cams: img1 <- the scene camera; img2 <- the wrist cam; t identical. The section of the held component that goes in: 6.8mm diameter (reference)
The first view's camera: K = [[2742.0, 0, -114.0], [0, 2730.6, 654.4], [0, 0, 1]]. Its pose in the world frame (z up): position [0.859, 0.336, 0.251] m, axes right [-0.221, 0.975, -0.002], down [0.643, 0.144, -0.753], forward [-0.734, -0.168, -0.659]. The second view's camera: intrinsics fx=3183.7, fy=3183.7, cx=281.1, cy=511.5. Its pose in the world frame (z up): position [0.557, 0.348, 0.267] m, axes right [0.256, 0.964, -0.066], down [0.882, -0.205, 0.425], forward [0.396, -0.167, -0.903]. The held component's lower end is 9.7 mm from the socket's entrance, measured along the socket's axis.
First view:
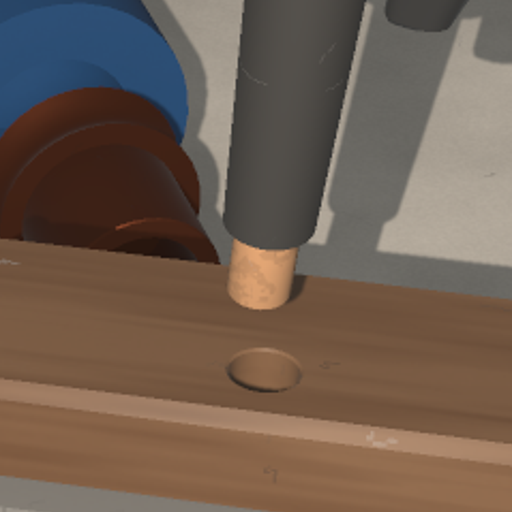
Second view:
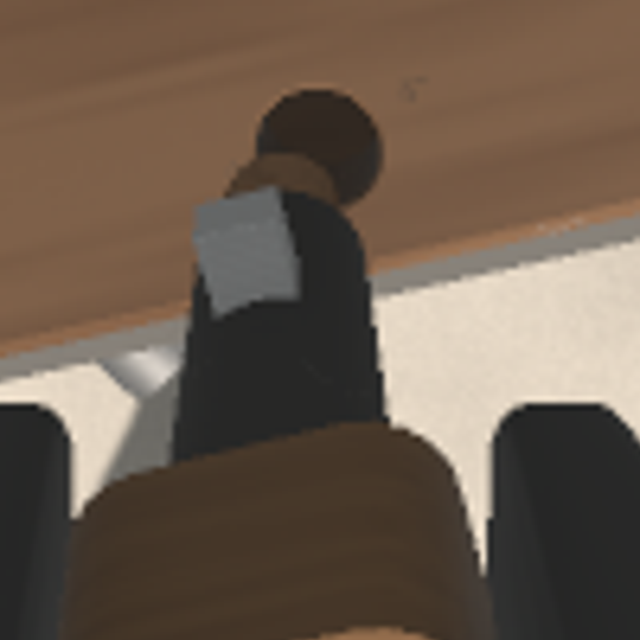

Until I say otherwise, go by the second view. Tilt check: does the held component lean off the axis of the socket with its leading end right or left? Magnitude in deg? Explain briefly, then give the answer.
Leading end at (281, 204)
30 mm back along its center line: (281, 442)
If it were straight, that would be at (242, 406)
The difference has a component of 45.4 px right
At about 19.87 px/mm, that's 45.4 / 19.87 = 2.3 mm
Its back end leans asin(2.3 / 30) = 4° that way, so its leading end points left
Answer: left, 4°
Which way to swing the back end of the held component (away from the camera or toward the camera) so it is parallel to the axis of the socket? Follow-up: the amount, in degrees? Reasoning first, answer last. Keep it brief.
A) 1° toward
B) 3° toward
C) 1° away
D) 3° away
Leading end at (281, 204)
30 mm back along its center line: (281, 442)
If it were straight, that would be at (242, 406)
The difference has a component of 29.4 px away from the camera
At about 18.16 px/mm, that's 29.4 / 18.16 = 1.6 mm
Its back end leans asin(1.6 / 30) = 3° that way, so its leading end points toward the camera
Answer: B
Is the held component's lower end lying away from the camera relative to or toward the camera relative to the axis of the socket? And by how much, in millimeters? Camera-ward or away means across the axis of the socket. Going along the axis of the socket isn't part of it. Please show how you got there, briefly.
The second view: leading end at (281, 204), socket at (317, 150)
The first view: leading end at (258, 290), socket at (264, 370)
Let g be the gap along the axis, d the offset away from the second view's camera, and s the offset to the right in the second view
s ≈ -1.5 mm
In the second view it looks 3.5 mm out along the axis: 0.33 g + 0.95 d + 0.01 s = 3.5
In the first view it looks 8.2 mm out along the axis: 0.82 g - 0.51 d - 0.27 s = 8.2
Solving: g = 9.7 mm, d = 0.3 mm
Answer: away, 0.3 mm
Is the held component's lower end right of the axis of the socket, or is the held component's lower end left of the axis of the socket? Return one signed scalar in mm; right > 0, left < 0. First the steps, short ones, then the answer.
Leading end at (281, 204), socket at (317, 150)
Gap along the axis ≈ 9.7 mm
Pushed straight in, it lands at (292, 150)
Its miss has a component of 24.6 px left
Scale that way ≈ 16.27 px/mm
Offset = 24.6 / 16.27 = 1.5 mm
Answer: -1.5
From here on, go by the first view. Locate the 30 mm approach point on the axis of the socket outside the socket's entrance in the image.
(291, 123)
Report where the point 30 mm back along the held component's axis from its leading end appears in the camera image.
(296, 47)
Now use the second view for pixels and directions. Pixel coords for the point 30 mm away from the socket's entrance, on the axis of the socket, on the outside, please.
(285, 332)
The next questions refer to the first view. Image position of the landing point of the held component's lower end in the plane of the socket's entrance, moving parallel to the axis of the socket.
(250, 366)
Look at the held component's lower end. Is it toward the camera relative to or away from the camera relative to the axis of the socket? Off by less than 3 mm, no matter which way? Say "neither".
neither
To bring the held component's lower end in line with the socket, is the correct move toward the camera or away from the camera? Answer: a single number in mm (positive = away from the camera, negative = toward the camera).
-0.4
